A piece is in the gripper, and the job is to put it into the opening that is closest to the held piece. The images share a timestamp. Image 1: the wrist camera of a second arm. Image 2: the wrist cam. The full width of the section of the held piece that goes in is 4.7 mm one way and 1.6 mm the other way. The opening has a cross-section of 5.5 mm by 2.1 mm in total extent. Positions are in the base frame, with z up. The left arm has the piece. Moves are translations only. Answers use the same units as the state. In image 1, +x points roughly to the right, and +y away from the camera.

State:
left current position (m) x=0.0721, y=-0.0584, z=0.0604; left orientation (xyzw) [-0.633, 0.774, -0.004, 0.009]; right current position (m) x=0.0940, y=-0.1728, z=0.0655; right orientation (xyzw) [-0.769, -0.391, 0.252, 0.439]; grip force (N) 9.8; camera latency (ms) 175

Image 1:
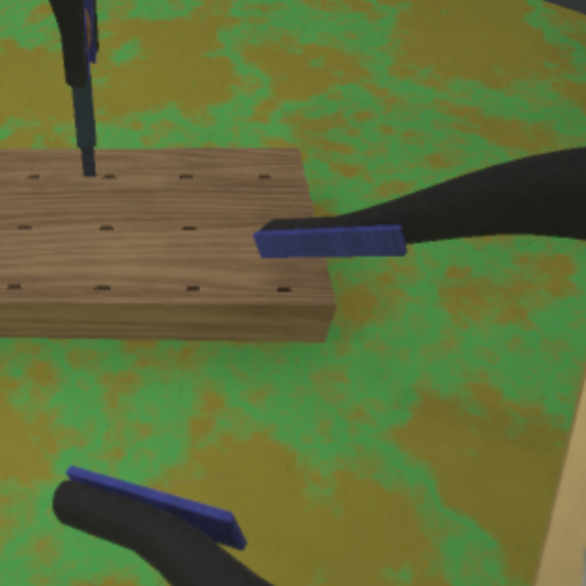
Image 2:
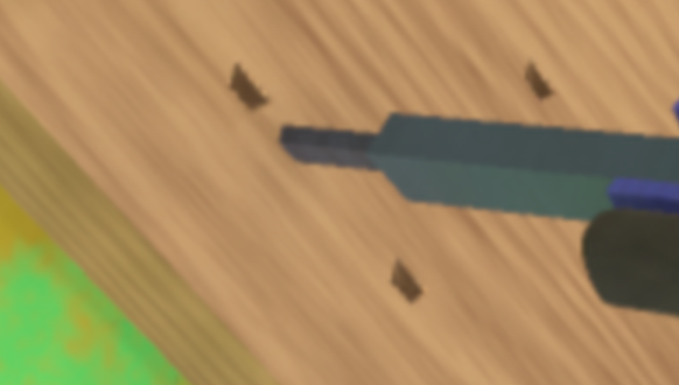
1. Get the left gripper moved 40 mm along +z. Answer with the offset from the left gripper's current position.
x=0.0000, y=0.0000, z=0.0400
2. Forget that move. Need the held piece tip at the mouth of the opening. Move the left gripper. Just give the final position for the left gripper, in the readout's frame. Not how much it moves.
x=0.0794, y=-0.0591, z=0.0602
